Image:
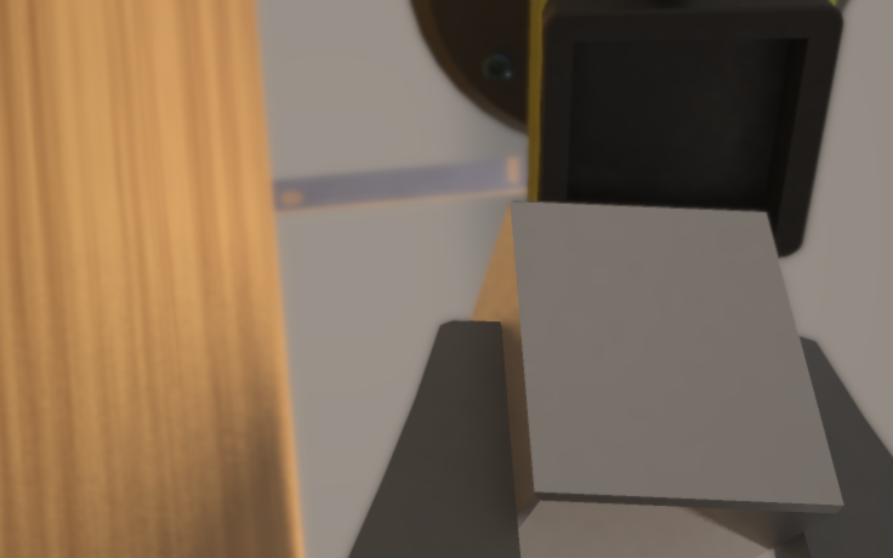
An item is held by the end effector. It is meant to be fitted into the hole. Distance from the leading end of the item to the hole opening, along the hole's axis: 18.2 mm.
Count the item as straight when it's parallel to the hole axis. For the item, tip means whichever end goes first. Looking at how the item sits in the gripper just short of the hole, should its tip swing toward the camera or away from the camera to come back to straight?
Its tip should swing 29° away from the camera.
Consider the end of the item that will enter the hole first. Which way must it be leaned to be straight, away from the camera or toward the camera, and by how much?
Away from the camera, 29°
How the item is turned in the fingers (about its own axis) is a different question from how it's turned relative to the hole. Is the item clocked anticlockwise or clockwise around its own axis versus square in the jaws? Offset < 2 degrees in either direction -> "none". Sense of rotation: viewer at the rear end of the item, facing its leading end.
none
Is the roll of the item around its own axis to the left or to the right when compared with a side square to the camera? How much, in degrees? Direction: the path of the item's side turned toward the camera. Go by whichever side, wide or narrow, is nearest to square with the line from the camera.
right, 19 degrees
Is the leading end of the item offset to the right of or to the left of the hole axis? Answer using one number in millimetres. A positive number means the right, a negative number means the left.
-9.5
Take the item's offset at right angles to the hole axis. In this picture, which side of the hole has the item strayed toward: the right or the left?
It has strayed toward the left.
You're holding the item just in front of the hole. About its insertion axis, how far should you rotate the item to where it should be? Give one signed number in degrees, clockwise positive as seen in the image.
-10°
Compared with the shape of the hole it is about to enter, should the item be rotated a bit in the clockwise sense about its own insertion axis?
No
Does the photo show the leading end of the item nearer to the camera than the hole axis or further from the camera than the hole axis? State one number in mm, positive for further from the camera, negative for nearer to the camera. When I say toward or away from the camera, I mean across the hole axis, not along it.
3.3
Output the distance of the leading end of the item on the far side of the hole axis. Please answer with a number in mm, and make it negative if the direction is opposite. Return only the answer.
3.3
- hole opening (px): [677, 141]
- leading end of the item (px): [602, 266]
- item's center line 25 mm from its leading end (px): [639, 525]
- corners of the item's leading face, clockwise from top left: [513, 200], [757, 210], [674, 320], [475, 311]
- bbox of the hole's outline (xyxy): [565, 37, 808, 235]
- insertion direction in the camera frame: [0.21, -0.48, 0.85]
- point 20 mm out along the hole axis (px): [703, 229]
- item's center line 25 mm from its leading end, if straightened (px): [618, 439]
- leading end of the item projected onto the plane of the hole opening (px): [594, 184]
